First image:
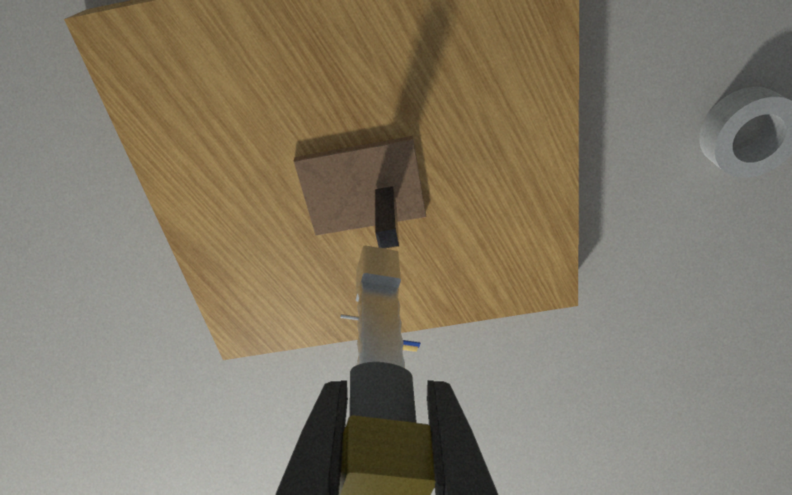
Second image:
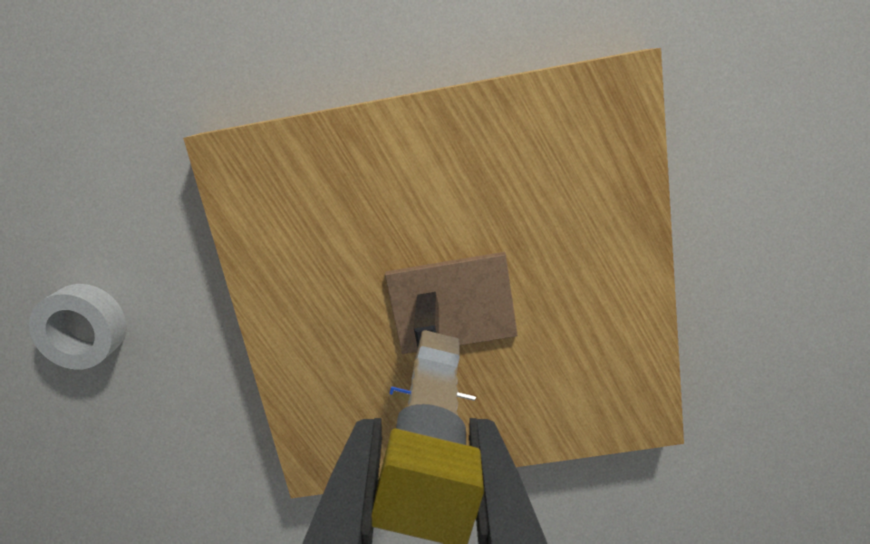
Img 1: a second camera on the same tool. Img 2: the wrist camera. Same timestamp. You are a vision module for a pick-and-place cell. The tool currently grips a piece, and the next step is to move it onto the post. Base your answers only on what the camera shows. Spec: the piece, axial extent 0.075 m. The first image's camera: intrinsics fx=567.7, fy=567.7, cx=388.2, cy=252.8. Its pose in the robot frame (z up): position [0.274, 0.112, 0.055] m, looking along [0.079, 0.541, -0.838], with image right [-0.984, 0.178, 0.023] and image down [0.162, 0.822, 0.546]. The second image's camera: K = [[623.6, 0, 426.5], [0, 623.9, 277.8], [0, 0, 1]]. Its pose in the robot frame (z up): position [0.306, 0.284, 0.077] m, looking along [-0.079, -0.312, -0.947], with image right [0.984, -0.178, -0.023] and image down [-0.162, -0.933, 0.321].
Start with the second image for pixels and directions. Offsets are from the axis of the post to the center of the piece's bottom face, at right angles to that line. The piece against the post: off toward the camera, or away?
toward the camera
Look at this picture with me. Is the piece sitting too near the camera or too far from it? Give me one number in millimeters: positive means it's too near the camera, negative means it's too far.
+0.8 mm
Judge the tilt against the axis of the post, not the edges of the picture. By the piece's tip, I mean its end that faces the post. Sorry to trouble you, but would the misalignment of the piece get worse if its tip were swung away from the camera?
Yes
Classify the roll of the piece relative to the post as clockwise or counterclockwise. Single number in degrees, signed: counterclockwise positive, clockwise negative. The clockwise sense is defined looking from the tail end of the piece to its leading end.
-24
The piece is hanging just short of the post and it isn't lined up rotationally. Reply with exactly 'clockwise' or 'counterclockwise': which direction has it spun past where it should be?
clockwise
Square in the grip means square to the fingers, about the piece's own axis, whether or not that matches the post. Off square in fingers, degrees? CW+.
+14°
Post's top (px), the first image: (387, 241)
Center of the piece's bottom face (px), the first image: (377, 261)
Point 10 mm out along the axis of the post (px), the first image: (388, 258)
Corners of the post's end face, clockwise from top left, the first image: (378, 235), (393, 233), (396, 246), (381, 248)
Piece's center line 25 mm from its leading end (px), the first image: (379, 319)
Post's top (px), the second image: (426, 337)
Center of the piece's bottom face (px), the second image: (436, 351)
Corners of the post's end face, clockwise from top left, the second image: (416, 332), (432, 329), (435, 343), (419, 346)
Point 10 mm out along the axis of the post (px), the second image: (425, 351)
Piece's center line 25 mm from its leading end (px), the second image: (434, 387)
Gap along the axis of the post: 10.7 mm
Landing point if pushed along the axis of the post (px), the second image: (437, 336)
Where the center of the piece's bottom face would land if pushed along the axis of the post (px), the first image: (376, 242)
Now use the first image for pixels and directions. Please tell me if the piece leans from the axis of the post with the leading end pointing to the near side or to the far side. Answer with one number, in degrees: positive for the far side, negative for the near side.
-4
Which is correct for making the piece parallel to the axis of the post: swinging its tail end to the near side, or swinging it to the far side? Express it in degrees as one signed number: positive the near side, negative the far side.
4
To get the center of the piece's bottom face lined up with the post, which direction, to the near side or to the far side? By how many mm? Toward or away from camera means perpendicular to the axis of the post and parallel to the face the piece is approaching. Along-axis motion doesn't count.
0.6 mm to the near side
